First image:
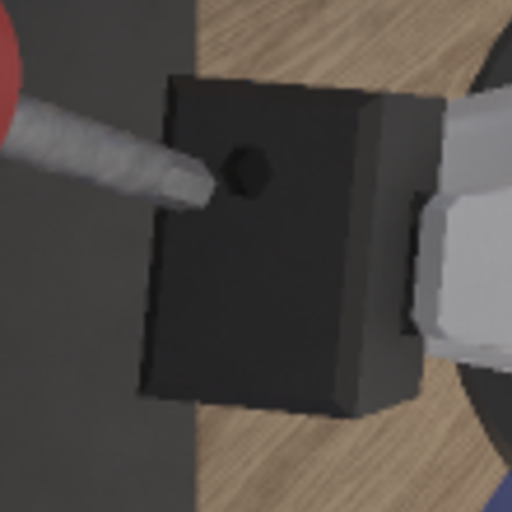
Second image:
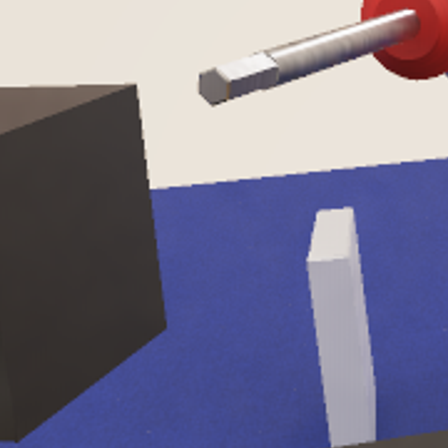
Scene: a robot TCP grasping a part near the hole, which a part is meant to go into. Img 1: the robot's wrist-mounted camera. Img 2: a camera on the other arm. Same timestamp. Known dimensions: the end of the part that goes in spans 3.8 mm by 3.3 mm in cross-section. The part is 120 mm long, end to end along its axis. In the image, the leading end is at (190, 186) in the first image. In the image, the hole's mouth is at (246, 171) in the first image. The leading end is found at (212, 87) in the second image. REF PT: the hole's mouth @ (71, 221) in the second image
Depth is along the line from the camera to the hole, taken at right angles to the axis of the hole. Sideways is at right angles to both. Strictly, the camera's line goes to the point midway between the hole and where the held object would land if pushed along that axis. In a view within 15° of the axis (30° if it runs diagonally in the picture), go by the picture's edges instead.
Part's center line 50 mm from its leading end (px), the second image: (409, 23)
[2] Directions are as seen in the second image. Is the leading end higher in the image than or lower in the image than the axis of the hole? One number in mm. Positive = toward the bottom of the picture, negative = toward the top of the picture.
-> -5.0
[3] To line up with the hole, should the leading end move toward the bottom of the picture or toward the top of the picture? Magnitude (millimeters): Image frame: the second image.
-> Down, 5.0 mm
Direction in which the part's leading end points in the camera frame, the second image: [-0.30, 0.27, -0.91]
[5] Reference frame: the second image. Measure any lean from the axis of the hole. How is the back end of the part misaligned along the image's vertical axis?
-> Tilted down
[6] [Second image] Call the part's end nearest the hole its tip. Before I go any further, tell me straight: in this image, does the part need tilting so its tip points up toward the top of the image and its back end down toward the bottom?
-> No
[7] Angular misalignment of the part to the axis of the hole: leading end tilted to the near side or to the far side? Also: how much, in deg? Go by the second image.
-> Far side, 6°
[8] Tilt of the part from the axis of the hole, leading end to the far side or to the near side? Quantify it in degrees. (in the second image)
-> Far side, 6°
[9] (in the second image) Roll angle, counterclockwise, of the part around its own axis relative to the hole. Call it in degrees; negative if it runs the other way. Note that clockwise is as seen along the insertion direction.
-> 13
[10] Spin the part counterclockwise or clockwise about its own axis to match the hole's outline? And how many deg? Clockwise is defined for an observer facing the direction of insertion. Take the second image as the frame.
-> Clockwise, 13°
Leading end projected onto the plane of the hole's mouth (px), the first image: (309, 181)
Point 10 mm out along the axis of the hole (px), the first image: (208, 173)
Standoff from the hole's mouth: 30.4 mm
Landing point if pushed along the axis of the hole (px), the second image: (58, 152)
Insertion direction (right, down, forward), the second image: [-0.18, 0.28, -0.94]
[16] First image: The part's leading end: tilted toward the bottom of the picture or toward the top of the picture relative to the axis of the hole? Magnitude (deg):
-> Down, 7°
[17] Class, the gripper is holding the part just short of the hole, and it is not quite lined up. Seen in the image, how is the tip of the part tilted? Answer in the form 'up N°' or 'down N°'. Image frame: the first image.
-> down 7°
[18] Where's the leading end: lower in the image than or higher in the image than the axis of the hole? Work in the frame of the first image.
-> Lower
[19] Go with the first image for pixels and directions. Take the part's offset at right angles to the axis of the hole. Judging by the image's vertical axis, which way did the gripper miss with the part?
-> Down
